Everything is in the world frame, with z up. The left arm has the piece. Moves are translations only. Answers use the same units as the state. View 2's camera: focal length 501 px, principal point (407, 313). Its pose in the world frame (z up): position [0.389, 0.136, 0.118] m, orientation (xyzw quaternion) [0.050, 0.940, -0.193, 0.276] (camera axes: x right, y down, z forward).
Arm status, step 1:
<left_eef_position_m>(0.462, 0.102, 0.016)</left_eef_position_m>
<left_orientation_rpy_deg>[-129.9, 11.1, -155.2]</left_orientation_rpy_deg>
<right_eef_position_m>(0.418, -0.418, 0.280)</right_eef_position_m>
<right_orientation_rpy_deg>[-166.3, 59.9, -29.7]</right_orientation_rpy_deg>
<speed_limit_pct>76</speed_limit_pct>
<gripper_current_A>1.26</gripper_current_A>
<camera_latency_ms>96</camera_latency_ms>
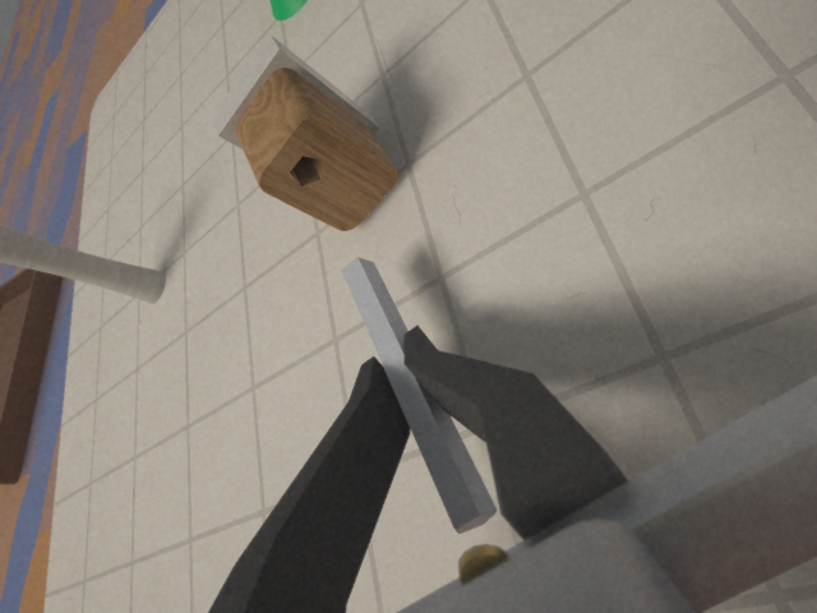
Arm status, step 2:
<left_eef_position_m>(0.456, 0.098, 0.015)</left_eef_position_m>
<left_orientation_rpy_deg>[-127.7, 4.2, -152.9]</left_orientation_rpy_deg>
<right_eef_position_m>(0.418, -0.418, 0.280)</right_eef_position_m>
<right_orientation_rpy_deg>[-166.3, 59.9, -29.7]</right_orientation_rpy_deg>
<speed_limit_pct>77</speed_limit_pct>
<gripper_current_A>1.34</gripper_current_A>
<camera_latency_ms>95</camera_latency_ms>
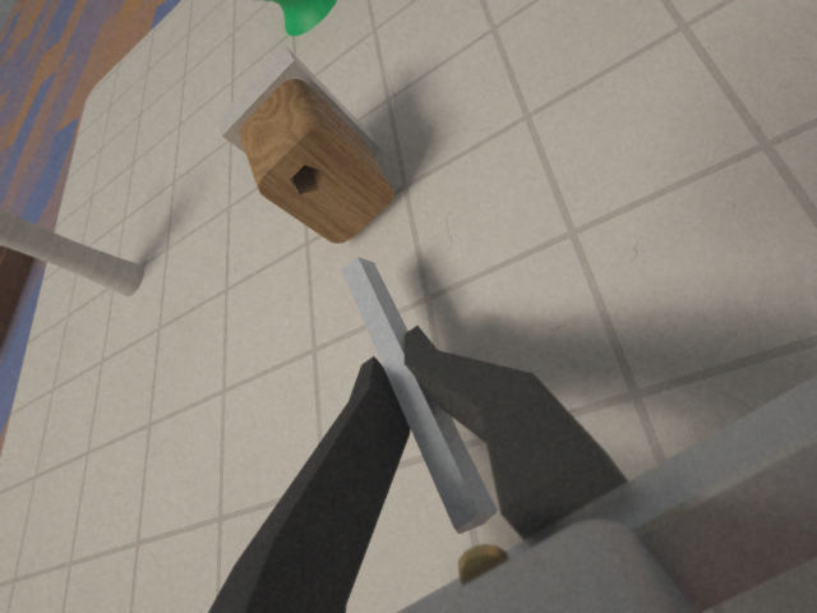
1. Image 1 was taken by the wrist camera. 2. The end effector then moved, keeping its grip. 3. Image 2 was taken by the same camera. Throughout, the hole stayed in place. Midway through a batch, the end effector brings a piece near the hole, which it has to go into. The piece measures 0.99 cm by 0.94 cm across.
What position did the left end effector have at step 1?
(0.462, 0.102, 0.016)
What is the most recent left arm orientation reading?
[-127.7, 4.2, -152.9]
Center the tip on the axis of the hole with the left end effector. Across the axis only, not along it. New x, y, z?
(0.453, 0.097, 0.028)
